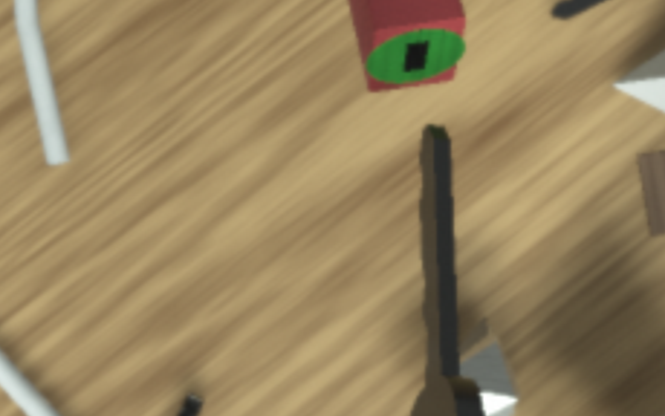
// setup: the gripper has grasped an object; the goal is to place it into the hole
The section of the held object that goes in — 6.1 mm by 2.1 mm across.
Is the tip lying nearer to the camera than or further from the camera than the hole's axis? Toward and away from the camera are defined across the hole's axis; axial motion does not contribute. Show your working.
Tip at (433, 128), hole at (415, 56)
Gap along the axis ≈ 9.2 mm
Pushed straight in, it lands at (416, 61)
Its miss has a component of 5.3 px further from the camera
Scale that way ≈ 4.09 px/mm
Offset = 5.3 / 4.09 = 1.3 mm
So: Further
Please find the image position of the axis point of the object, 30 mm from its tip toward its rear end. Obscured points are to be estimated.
(441, 374)
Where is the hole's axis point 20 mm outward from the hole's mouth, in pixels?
(452, 207)
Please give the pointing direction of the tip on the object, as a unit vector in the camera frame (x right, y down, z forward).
[0.01, -0.90, 0.43]
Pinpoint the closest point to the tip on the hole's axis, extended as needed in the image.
(432, 123)
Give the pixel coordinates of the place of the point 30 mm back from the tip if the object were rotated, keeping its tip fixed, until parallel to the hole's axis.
(492, 369)
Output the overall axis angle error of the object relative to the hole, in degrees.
11°
